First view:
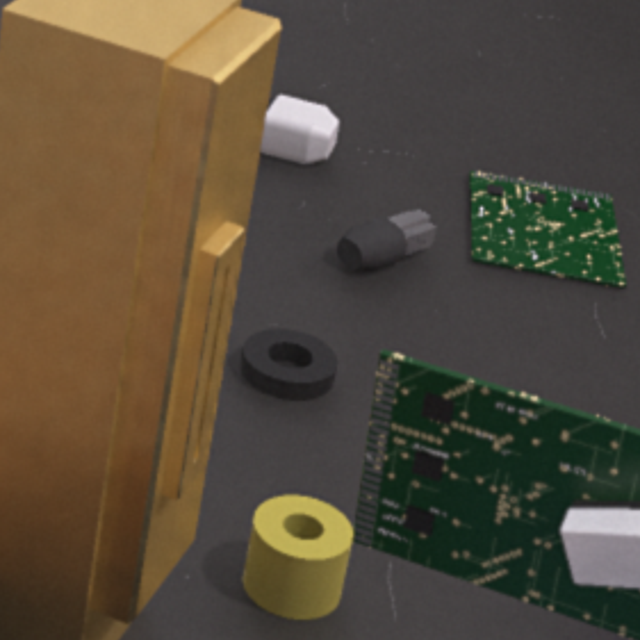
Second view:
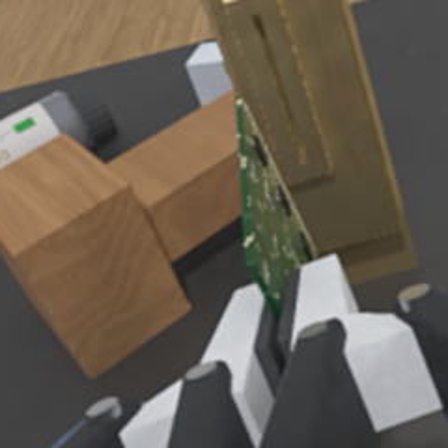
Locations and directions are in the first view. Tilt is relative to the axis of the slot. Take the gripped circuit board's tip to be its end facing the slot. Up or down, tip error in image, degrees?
Down 2°
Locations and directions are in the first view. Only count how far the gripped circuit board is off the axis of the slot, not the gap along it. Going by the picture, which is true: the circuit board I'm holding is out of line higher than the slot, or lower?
lower
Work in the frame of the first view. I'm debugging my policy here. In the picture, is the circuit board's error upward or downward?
Downward
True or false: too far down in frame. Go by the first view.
True
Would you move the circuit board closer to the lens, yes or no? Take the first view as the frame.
No
